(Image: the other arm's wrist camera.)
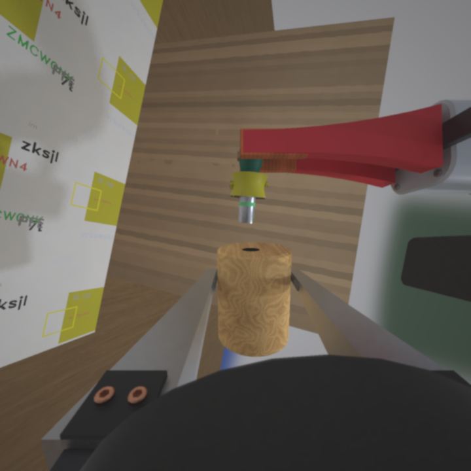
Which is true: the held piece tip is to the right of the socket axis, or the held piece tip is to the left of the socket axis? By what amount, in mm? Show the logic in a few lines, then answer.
Tip at (245, 222), socket at (250, 249)
Gap along the axis ≈ 18.7 mm
Pushed straight in, it lands at (245, 248)
Its miss has a component of 5.3 px to the left
Scale that way ≈ 1.38 px/mm
Offset = 5.3 / 1.38 = 3.8 mm
=> left, 3.8 mm
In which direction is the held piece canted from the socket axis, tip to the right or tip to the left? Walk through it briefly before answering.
Tip at (245, 222)
30 mm back along its center line: (249, 180)
If it were straight, that would be at (245, 180)
The difference has a component of 3.2 px to the right
At about 1.42 px/mm, that's 3.2 / 1.42 = 2.3 mm
Its rear end leans asin(2.3 / 30) = 4° that way, so its tip points to the left
=> left
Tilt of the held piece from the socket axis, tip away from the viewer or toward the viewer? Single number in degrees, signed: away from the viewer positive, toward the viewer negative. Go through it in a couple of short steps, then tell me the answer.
If it were straight, the held piece would be seen about 85° from end-on
It's seen about 88° from end-on
Its rear end leans 88 - 85 = 3° away from the viewer, so its tip points toward the viewer
=> -3
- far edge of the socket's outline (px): (250, 247)
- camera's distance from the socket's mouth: 15.2 cm
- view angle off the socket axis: 78 deg
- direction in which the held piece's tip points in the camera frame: [-0.08, 0.99, 0.10]
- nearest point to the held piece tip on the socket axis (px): (251, 223)
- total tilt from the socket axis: 5 deg
